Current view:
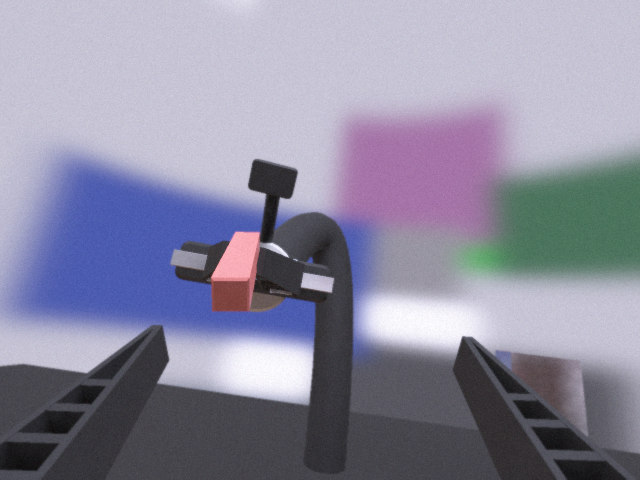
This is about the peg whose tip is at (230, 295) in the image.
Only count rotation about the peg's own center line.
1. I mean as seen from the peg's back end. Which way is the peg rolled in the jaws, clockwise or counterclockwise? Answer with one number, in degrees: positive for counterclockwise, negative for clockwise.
-9

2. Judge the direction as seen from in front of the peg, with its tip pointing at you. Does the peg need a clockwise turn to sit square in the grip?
yes

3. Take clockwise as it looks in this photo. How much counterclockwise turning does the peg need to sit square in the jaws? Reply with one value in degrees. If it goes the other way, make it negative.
-9

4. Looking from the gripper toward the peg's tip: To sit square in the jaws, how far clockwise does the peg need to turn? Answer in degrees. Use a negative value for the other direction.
-9
